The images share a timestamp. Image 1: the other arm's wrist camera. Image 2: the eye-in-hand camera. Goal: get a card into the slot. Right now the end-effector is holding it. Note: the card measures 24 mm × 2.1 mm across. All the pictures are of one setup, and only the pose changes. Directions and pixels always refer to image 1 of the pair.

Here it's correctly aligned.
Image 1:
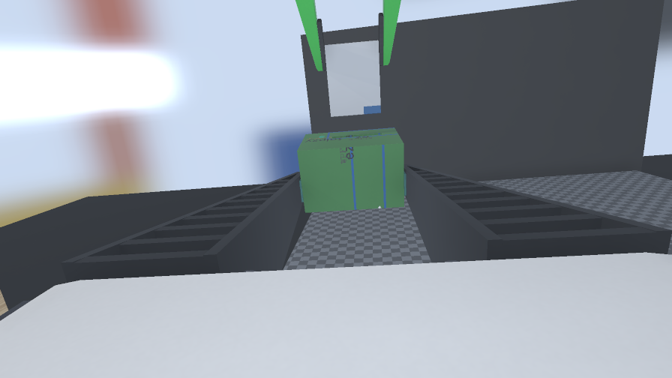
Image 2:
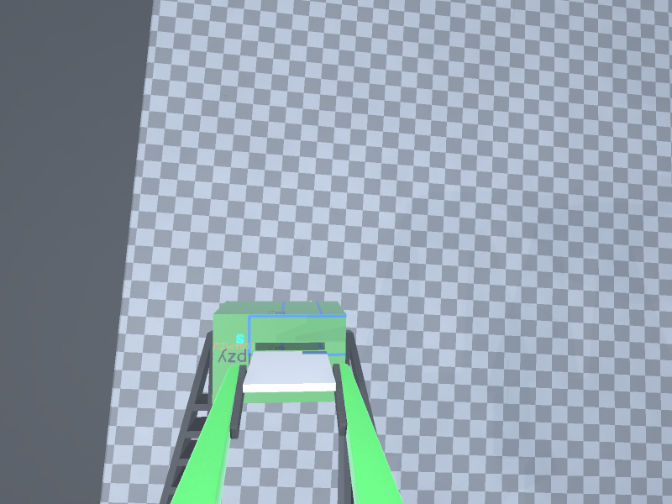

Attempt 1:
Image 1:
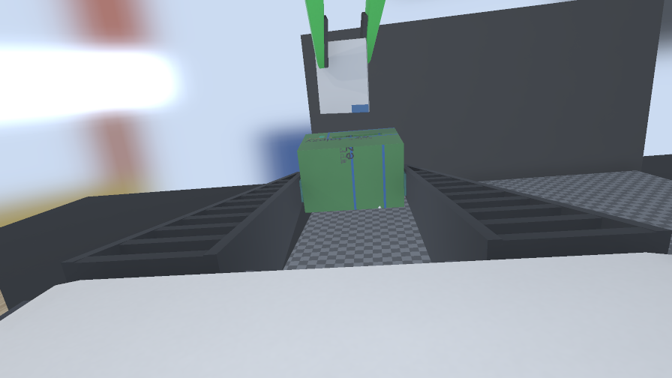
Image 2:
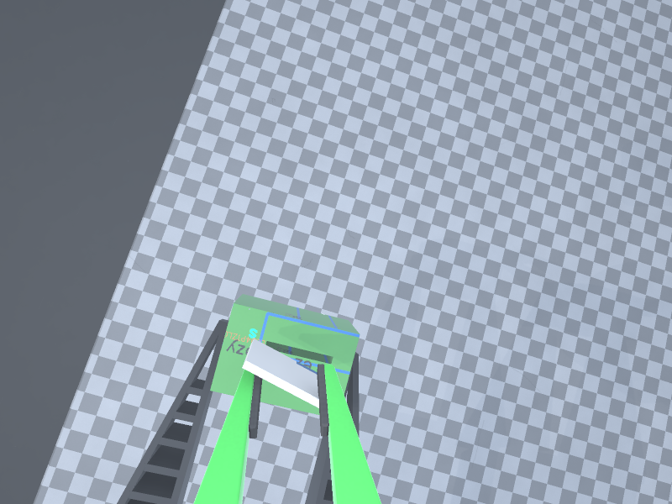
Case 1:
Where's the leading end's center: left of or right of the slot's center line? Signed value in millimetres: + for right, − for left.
-5
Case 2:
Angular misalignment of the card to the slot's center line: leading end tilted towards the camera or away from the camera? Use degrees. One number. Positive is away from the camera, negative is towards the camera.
-2
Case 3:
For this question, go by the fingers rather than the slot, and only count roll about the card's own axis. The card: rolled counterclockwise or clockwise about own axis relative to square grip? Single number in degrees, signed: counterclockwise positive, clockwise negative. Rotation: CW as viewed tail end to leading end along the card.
-29
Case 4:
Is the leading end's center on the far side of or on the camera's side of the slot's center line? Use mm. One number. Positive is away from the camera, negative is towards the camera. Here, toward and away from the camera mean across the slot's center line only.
0
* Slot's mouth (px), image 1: (357, 135)
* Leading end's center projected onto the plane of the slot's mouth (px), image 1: (346, 136)
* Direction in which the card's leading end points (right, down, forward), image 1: [0.07, 0.93, 0.35]

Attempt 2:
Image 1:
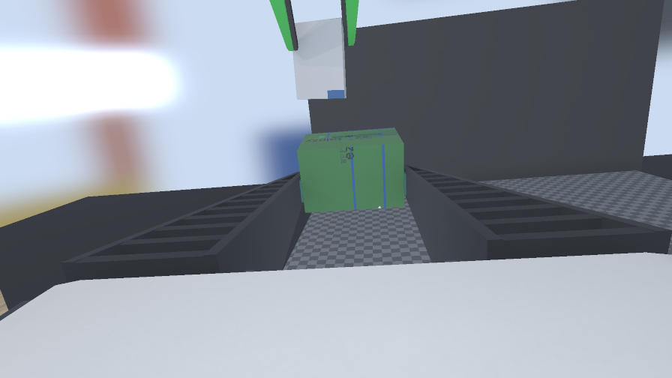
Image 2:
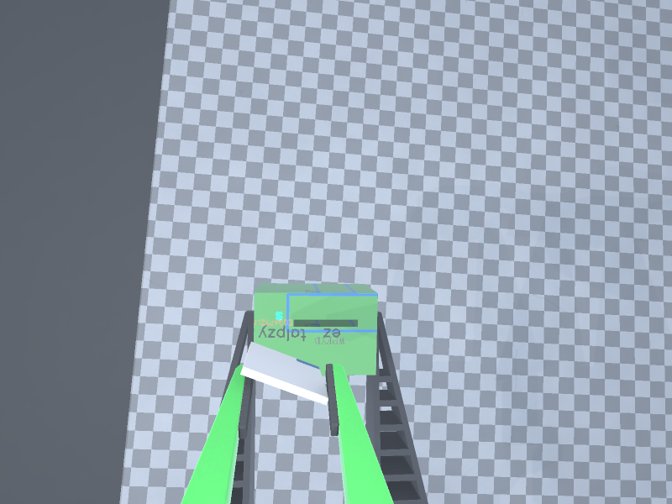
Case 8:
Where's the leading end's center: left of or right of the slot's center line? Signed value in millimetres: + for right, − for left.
-16
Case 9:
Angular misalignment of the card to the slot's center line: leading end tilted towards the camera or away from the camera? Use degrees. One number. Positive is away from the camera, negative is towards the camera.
-2
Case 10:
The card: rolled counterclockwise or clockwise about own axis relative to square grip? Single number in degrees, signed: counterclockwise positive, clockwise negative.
-21
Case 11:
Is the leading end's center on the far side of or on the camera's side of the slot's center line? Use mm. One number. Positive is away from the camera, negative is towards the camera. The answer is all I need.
-7
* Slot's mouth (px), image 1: (357, 135)
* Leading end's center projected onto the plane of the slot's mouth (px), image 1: (325, 141)
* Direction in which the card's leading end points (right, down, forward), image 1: [0.05, 0.94, 0.34]

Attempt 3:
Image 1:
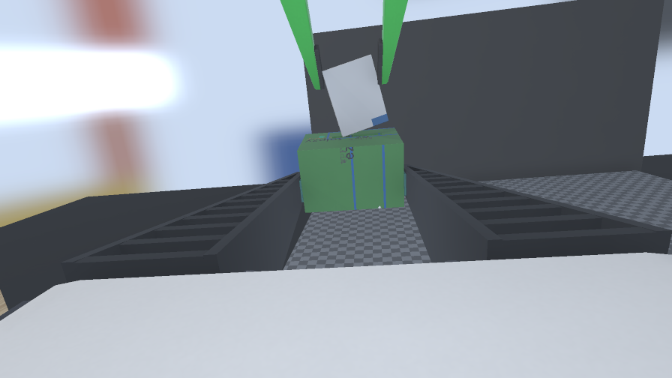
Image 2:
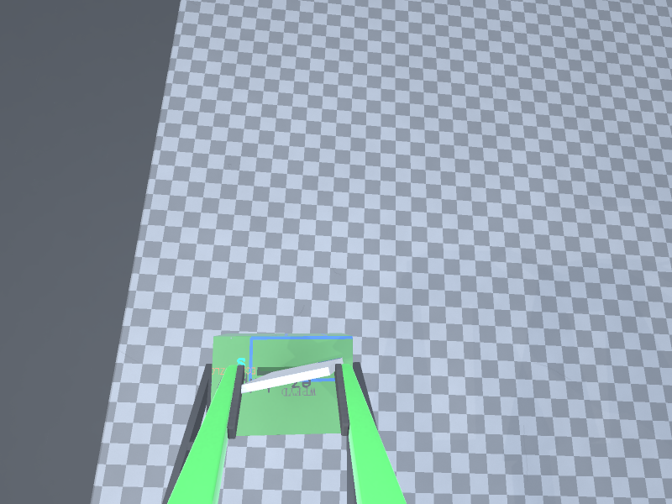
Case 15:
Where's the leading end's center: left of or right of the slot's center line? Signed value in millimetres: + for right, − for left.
+4
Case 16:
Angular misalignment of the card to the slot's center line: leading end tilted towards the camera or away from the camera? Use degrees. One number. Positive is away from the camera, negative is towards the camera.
0
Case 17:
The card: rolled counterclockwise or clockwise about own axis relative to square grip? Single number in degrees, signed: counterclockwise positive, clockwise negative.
+12
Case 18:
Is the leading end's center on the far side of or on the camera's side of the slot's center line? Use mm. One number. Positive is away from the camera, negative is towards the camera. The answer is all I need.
+1
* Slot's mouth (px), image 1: (357, 135)
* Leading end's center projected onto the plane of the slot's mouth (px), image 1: (365, 134)
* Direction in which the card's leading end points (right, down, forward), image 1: [0.31, 0.88, 0.35]

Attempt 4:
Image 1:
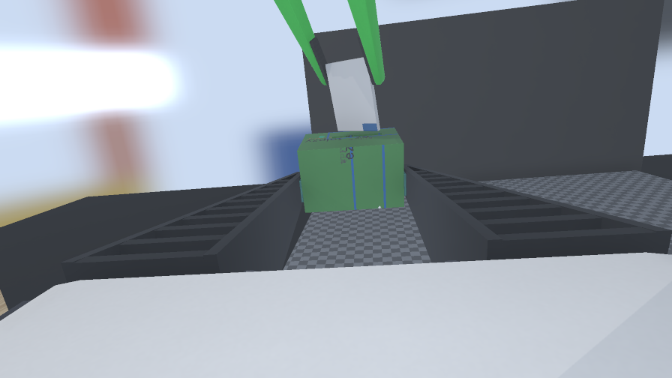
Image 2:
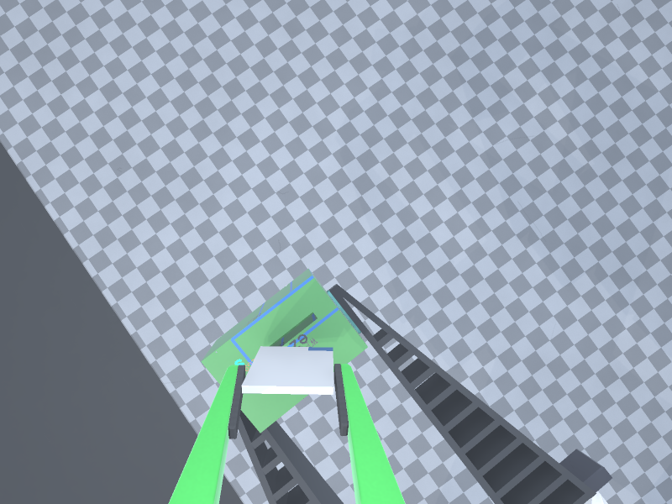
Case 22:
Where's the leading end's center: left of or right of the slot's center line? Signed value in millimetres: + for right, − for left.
+1
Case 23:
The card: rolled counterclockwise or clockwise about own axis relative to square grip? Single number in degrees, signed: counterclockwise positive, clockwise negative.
0
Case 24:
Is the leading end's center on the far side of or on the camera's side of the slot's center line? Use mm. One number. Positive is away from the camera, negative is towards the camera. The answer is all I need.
-5
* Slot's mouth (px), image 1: (357, 135)
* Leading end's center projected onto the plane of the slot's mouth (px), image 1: (358, 137)
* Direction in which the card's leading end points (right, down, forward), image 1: [0.19, 0.91, 0.37]
